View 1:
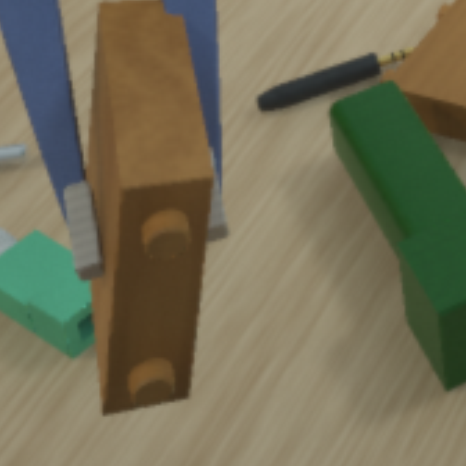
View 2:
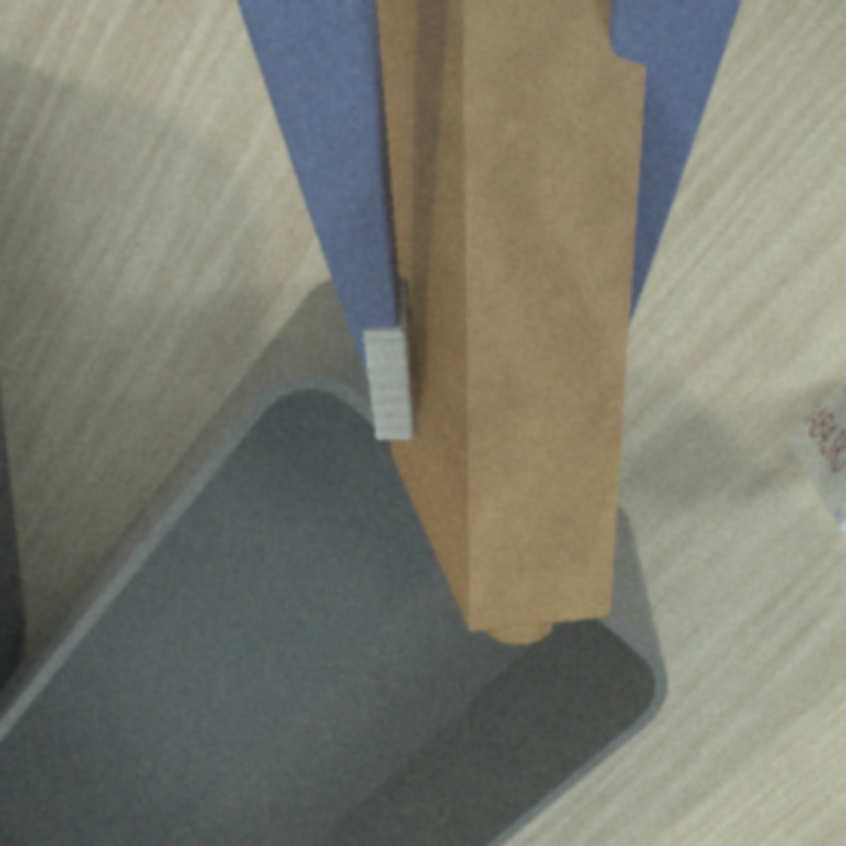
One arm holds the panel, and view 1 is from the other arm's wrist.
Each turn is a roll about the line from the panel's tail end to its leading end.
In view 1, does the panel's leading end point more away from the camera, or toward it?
Toward
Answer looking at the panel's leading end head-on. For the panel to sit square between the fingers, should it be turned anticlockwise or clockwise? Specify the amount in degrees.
12° anticlockwise
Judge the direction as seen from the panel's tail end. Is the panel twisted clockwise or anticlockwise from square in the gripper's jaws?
Anticlockwise
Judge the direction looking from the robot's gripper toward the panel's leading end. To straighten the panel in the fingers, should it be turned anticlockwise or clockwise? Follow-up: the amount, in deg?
12° clockwise
